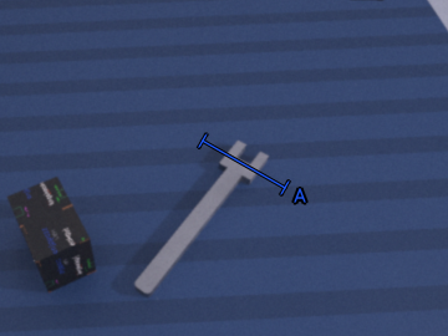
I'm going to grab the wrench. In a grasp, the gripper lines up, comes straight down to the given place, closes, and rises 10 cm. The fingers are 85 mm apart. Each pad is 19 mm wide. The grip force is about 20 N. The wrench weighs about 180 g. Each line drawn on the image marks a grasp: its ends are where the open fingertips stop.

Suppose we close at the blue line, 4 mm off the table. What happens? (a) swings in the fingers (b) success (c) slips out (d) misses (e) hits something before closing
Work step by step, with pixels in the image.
Open fingertips: [202, 140] and [284, 187]
Way in: clear.
The fingers overlap it by 4 mm from their tips.
Width at the pads: 31 mm
Once gripped, the pads press on it head-on.
Weight: about 180 g
Center of mass: [206, 208], 58 mm horizontally from the middle of where it's gripped
The pads can hold that.
Answer: b
